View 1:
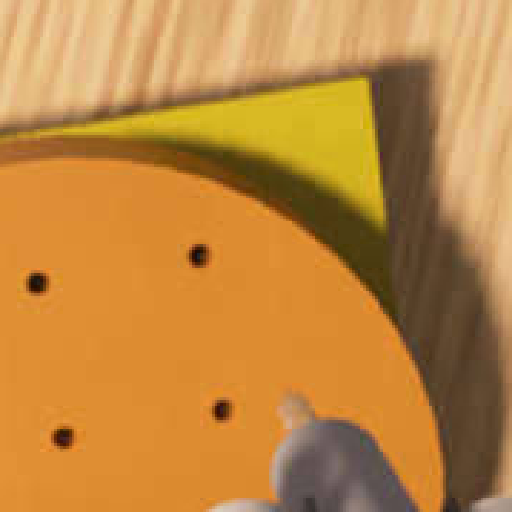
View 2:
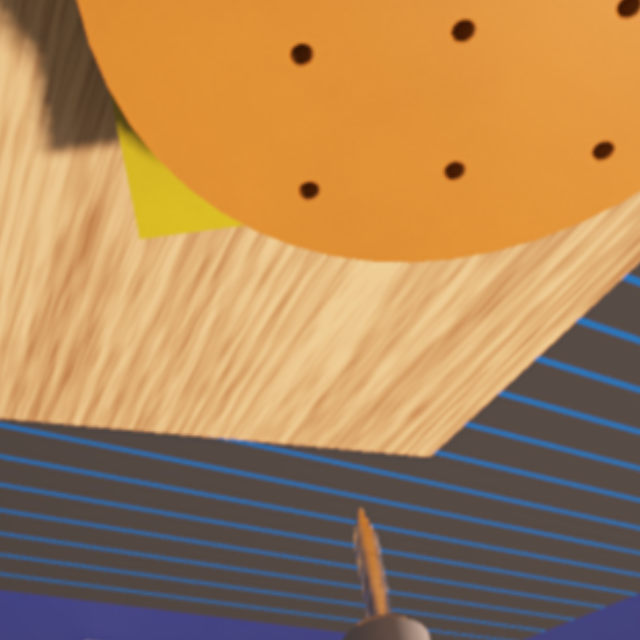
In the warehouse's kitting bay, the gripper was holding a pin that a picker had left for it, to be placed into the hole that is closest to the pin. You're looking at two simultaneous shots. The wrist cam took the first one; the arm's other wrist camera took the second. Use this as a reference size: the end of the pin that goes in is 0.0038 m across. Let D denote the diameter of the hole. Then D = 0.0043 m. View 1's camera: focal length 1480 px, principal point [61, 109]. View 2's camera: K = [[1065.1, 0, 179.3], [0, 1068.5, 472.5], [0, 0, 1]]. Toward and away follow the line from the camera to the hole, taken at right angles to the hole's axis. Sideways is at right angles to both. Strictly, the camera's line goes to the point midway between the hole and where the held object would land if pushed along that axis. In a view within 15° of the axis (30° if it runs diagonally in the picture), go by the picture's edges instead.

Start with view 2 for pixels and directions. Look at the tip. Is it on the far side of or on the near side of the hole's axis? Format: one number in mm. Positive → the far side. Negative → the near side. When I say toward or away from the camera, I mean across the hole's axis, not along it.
5.1
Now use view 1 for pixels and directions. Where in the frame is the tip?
[285, 391]
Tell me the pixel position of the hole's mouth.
[200, 256]
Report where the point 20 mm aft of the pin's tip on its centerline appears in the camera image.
[318, 454]
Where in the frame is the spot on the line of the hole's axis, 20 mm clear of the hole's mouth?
[216, 288]
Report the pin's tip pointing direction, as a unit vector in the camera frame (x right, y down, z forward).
[-0.04, -0.18, 0.98]
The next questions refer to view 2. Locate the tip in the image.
[360, 510]
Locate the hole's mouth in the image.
[308, 191]
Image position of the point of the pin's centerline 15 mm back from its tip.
[374, 586]
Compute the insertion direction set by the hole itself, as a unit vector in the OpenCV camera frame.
[-0.03, -0.75, 0.66]
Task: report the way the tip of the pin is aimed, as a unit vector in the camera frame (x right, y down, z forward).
[-0.03, -0.75, 0.66]
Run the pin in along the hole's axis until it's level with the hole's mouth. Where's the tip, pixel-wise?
[305, 212]
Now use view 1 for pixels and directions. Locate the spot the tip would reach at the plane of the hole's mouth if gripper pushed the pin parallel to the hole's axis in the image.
[200, 228]
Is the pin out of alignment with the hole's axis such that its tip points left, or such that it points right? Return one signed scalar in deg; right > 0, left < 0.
0.0
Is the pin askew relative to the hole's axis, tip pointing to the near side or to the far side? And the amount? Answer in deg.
0.0°
